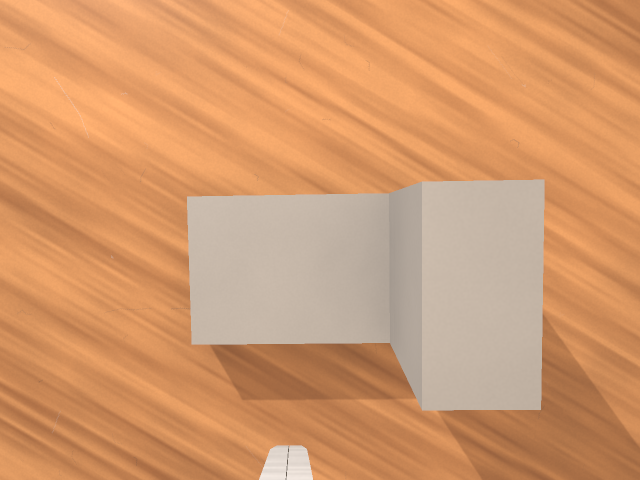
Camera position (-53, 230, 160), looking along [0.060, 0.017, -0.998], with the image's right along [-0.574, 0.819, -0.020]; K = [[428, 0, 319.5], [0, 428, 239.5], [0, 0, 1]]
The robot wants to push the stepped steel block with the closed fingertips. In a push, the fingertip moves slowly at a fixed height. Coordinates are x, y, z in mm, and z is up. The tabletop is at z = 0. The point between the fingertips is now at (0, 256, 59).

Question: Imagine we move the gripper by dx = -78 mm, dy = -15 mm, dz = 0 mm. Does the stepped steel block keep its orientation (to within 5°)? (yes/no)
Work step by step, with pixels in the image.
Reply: The push goes from (290, 454) to (428, 152).
In the image, it goes mostly up.
The center of mass is at (382, 272). Projected to the push's height, it's at (401, 293).
The push's line passes left of the center of mass.
Pushing up, left of the center of mass, turns it clockwise.
Answer: no

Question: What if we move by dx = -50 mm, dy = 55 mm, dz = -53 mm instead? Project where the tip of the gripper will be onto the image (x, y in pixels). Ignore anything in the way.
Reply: (504, 350)

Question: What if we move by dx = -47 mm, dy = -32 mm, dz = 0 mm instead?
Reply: (294, 222)

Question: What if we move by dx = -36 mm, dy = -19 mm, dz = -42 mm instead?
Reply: (315, 268)
